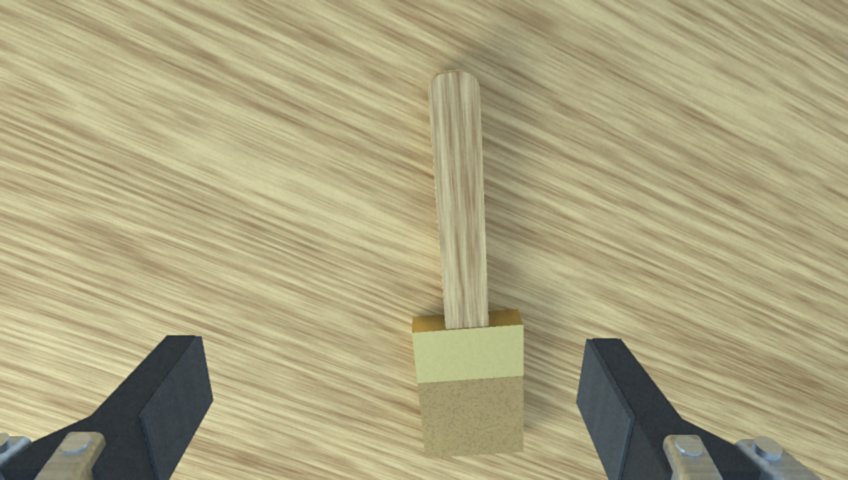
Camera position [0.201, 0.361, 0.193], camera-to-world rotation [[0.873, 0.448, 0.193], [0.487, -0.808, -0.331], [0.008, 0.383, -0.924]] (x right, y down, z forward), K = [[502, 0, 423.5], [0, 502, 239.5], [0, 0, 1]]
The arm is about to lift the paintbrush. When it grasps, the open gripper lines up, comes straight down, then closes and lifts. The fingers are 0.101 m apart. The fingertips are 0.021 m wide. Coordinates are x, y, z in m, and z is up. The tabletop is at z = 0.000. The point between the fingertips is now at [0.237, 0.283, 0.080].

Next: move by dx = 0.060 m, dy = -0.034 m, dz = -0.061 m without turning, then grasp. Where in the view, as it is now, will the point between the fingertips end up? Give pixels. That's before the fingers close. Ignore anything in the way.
[487, 394]

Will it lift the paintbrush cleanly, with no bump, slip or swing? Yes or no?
No
